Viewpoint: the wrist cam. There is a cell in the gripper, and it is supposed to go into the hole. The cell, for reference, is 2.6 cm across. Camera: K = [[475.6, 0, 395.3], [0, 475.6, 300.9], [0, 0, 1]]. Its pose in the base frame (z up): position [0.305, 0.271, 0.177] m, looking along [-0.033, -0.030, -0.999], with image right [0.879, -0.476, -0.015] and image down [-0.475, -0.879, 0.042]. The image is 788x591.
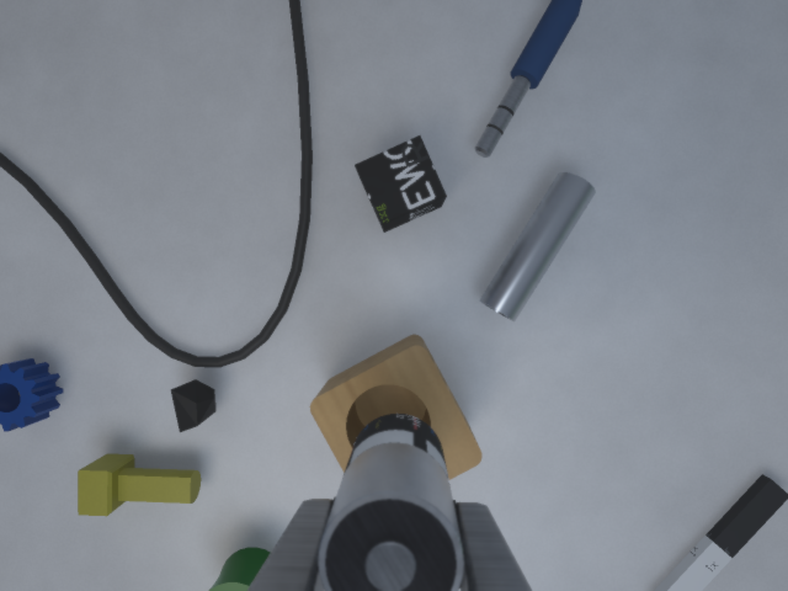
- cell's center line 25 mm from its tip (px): [395, 499]
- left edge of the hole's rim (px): [346, 423]
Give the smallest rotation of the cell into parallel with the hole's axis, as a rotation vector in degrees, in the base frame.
[0, 1, 0]
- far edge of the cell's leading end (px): [394, 503]
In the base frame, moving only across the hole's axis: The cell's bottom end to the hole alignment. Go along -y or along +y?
+y
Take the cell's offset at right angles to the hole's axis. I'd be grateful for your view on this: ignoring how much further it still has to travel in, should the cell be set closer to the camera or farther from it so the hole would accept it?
closer
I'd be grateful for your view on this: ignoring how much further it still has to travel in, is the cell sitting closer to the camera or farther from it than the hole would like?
farther
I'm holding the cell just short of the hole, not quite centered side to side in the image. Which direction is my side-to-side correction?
Leftward.
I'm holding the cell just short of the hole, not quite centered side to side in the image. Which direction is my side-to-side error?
Rightward.
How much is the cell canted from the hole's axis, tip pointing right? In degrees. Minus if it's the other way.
1
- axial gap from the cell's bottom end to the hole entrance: 14.2 mm
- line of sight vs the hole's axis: 17°
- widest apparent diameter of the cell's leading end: 92 px
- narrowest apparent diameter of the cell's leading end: 90 px
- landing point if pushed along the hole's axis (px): [398, 441]
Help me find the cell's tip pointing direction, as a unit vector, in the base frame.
[0.01, -0.01, -1.00]
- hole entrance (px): [388, 426]
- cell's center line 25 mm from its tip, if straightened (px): [396, 499]
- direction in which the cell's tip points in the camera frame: [0.03, -0.04, 1.00]
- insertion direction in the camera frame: [0.01, -0.04, 1.00]
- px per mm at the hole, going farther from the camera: 3.2
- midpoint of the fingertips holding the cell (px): [394, 510]
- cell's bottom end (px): [397, 458]
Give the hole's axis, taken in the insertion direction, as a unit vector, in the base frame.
[0.00, 0.00, -1.00]
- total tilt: 1°
